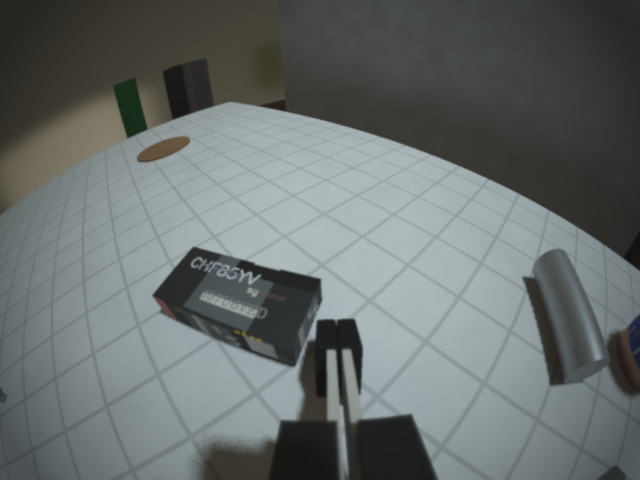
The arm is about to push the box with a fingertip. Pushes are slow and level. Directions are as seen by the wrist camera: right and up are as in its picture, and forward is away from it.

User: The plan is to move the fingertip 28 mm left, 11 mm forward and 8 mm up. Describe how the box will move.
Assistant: It slides along with almost no turn.
